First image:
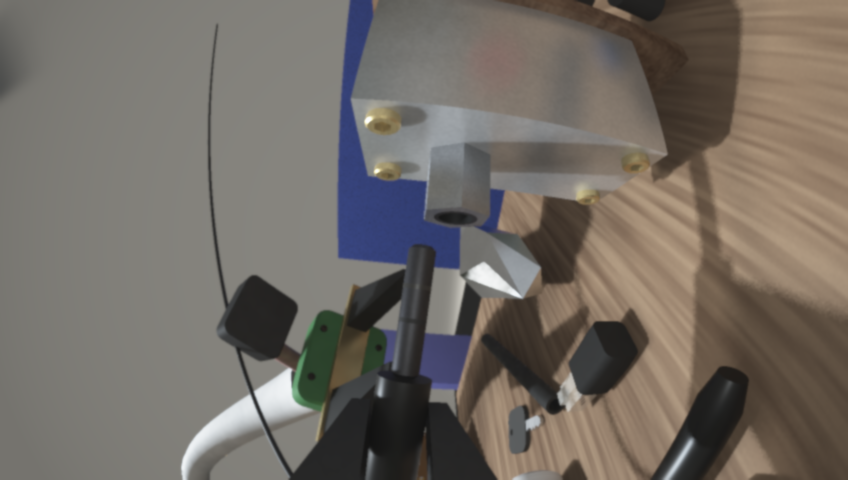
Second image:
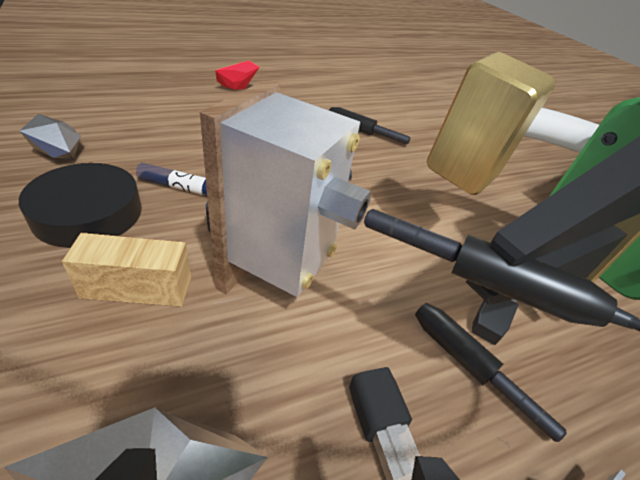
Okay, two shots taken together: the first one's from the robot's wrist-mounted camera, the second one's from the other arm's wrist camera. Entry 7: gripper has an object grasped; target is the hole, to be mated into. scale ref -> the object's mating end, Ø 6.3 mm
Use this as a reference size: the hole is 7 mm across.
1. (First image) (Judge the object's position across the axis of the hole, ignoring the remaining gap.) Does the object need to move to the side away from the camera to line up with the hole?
No

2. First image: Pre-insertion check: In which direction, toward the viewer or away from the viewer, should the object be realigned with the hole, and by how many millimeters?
Toward the viewer, 8.8 mm

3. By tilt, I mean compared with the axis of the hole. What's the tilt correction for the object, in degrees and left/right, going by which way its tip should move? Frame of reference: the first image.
3° left

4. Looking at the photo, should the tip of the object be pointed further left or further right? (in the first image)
It should be pointed further left.

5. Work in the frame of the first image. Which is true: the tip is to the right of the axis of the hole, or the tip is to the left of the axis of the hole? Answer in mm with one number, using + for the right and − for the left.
-6.6

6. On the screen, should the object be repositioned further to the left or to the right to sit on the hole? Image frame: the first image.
It should be repositioned further to the right.

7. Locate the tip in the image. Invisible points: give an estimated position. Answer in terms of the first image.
(423, 246)

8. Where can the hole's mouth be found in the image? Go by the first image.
(455, 218)

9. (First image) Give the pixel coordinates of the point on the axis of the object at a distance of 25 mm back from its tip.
(407, 355)

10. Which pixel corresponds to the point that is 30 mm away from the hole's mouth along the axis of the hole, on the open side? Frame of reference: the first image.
(444, 367)

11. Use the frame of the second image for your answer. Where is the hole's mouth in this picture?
(362, 210)

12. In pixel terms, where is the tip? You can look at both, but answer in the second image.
(366, 216)

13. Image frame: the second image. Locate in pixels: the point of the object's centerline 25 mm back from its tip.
(443, 247)

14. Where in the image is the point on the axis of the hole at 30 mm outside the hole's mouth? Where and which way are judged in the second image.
(445, 246)

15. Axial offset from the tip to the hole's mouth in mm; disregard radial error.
4.4 mm

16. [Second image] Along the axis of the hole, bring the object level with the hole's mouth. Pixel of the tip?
(354, 211)

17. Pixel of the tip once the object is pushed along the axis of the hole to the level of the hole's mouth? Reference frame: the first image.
(424, 227)
